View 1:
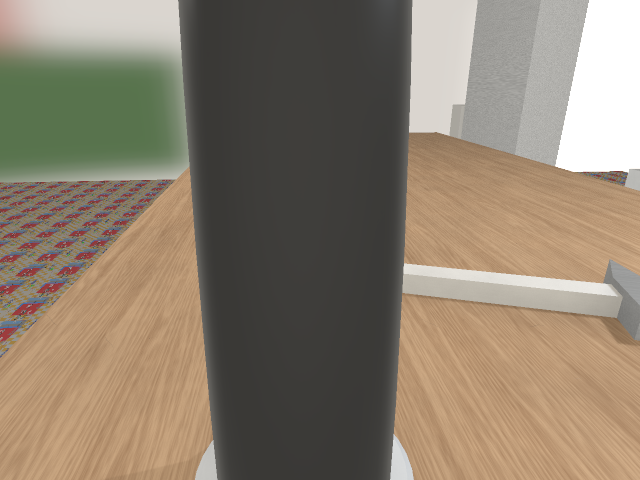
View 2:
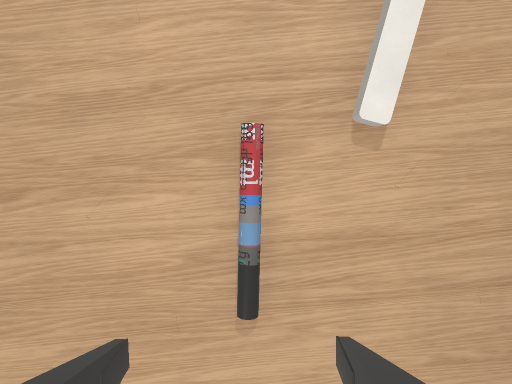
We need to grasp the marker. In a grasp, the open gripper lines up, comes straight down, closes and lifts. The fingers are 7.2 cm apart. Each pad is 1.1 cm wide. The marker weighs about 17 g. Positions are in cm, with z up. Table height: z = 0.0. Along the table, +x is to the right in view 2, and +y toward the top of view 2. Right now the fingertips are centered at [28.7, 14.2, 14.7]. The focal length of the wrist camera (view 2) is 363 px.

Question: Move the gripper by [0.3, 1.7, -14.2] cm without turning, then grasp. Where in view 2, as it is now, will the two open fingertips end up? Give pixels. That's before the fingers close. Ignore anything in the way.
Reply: [200, 228] and [298, 226]

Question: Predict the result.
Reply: It's held firmly, and lifts cleanly.
